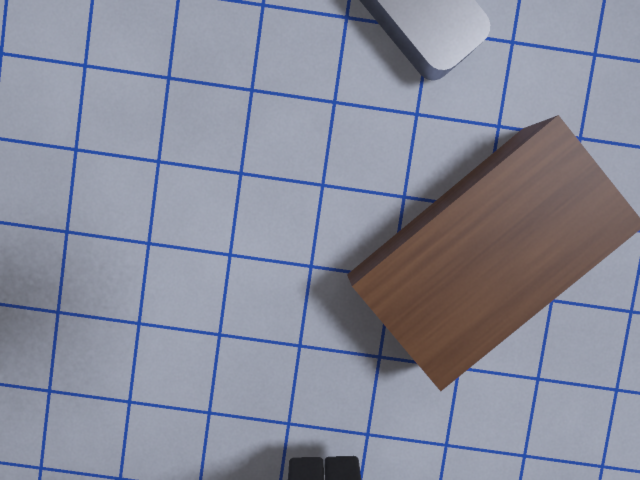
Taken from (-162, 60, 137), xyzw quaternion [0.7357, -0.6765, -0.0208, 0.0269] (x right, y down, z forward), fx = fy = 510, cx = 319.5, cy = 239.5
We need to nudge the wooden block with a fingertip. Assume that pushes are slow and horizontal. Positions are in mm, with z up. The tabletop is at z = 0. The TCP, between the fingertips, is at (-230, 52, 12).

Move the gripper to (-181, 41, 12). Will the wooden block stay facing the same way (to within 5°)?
No.
